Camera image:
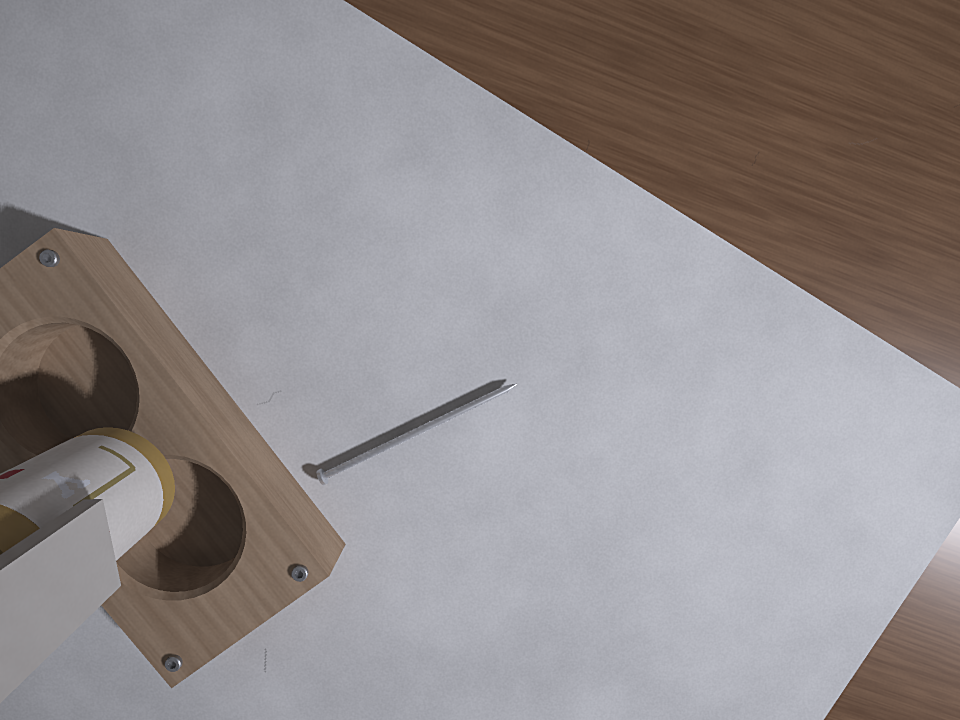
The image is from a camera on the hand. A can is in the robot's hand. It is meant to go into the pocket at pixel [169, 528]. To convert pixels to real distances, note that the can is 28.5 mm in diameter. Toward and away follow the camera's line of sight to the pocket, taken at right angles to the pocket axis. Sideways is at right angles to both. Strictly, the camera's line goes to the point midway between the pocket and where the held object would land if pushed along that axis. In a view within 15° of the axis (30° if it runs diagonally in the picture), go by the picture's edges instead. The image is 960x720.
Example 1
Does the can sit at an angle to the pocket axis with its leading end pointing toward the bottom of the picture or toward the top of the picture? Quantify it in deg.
up, 6.1°
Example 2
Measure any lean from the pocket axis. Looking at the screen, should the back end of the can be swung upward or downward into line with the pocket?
upward
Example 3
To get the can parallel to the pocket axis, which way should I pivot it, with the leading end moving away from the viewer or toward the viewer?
away
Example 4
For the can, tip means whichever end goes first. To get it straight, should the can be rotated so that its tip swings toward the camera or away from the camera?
Away from the camera
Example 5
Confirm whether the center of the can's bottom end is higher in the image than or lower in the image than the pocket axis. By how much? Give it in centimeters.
higher, 1.75 cm
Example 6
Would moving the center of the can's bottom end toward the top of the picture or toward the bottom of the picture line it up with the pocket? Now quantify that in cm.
down, 1.75 cm
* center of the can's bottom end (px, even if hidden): (122, 477)
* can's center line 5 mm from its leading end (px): (108, 487)
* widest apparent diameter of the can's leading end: 102 px
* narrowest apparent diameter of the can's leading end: 85 px
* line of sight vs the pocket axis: 35.1°
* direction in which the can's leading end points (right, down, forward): [0.00, -0.23, 0.97]
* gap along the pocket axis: 0.62 cm
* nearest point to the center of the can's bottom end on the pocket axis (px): (156, 538)
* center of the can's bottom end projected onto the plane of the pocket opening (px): (137, 470)
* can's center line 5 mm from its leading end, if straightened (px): (109, 484)
